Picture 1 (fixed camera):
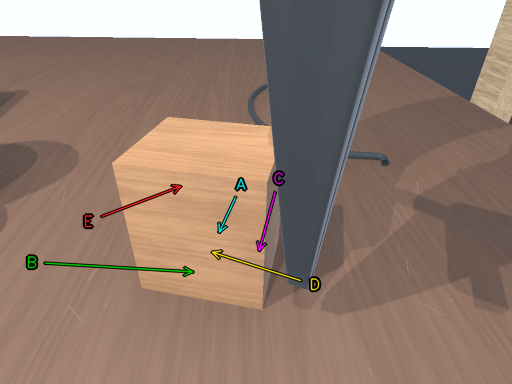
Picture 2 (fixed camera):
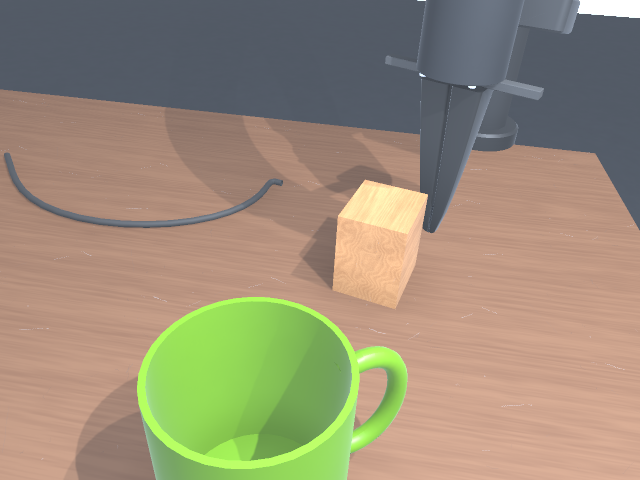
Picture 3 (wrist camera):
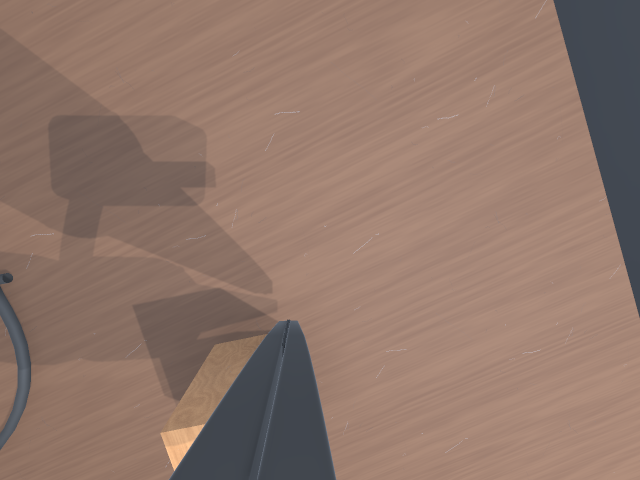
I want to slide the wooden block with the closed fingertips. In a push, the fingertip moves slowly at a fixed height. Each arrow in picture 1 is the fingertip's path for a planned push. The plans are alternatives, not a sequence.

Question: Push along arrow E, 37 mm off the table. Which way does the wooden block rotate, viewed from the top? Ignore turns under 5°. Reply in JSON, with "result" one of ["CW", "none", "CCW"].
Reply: {"result": "CW"}

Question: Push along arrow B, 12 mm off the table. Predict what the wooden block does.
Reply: It slides, and turns counterclockwise by about 25° (seen from above).
